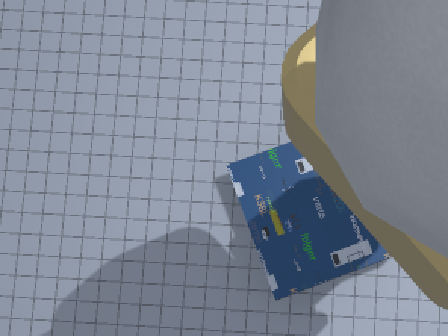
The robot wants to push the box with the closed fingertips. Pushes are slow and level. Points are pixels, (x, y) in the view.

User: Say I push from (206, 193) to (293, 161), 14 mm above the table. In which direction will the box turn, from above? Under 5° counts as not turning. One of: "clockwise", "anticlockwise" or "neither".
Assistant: clockwise
